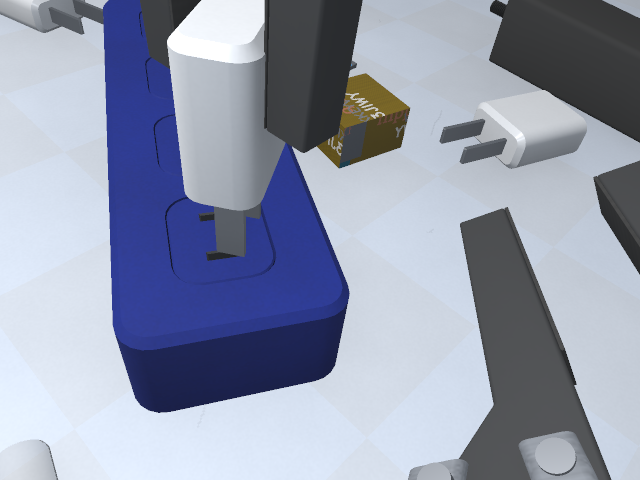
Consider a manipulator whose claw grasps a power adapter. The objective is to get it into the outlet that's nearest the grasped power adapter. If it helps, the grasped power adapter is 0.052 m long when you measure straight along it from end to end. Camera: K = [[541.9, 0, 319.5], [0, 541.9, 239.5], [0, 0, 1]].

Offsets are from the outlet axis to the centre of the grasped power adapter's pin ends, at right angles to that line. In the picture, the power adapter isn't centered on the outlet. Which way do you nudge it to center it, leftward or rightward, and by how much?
Leftward, 4.7 mm
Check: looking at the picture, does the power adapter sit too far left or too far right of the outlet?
Too far right
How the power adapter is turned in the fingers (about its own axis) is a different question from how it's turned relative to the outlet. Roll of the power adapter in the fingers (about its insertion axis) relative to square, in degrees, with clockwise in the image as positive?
-31°
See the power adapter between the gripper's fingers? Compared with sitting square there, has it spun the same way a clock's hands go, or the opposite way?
It has spun the opposite way to a clock's hands, by 31°.
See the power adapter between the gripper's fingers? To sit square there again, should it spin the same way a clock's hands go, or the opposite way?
It should spin the same way as a clock's hands, by 31°.
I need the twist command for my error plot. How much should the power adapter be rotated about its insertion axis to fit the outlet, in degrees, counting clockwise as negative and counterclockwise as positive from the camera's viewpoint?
27°
